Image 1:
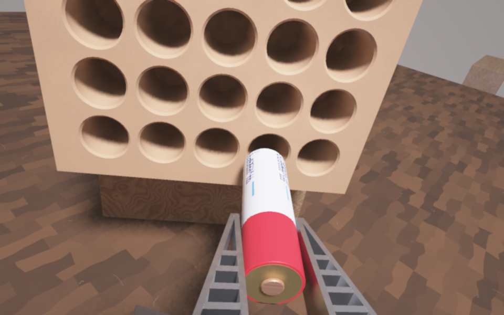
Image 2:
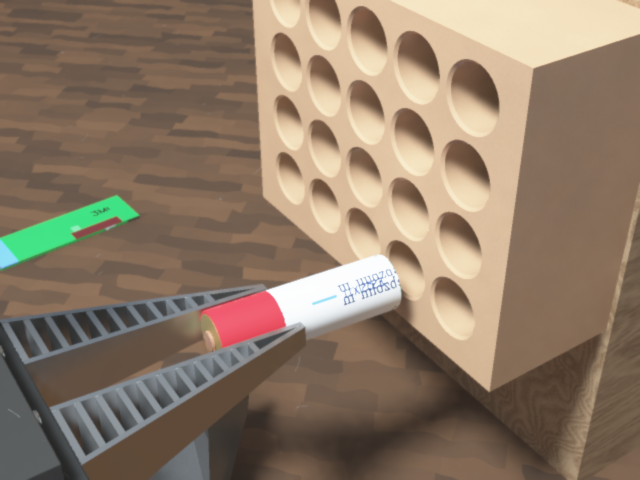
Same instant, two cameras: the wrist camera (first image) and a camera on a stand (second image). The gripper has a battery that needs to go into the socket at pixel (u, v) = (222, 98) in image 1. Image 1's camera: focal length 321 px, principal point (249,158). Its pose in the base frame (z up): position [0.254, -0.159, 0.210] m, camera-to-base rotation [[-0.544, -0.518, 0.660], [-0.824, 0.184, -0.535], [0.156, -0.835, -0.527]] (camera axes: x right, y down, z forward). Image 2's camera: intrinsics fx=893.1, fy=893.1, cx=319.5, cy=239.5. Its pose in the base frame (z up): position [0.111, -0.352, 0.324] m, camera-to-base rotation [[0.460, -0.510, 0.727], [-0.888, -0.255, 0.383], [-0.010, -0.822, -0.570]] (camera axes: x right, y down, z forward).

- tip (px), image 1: (264,166)
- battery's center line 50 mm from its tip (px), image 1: (269,238)
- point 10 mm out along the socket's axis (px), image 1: (222,107)
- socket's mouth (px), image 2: (363,177)
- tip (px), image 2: (386,281)
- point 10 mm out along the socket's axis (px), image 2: (341,185)
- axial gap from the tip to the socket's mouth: 6 mm
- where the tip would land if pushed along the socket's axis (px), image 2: (400,275)
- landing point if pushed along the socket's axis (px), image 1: (262,159)
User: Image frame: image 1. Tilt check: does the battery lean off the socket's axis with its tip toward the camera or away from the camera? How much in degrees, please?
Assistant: away, 2°
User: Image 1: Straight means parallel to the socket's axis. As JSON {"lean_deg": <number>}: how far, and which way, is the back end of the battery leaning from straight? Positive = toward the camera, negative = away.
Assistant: {"lean_deg": 2}
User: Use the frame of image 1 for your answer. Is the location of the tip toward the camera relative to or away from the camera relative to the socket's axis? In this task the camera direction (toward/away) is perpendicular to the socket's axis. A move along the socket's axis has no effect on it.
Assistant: away
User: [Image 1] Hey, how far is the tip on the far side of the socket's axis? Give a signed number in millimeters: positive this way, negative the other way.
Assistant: +36
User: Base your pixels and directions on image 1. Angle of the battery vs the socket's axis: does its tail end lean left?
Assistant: yes
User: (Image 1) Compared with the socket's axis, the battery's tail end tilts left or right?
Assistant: left
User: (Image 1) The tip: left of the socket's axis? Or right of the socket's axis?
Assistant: right
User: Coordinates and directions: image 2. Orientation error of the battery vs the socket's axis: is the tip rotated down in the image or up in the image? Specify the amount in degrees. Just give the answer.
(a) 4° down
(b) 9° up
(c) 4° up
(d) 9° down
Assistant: a
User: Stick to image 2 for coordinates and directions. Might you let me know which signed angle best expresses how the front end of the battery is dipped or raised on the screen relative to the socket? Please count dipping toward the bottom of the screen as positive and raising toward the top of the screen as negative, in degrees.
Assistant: +4°
